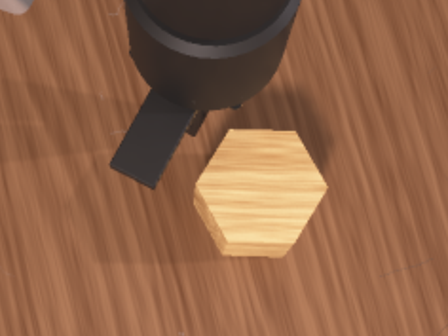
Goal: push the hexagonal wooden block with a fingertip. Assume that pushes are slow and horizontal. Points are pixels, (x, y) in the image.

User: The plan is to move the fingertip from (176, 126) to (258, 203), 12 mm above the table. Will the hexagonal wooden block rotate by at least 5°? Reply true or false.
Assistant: false
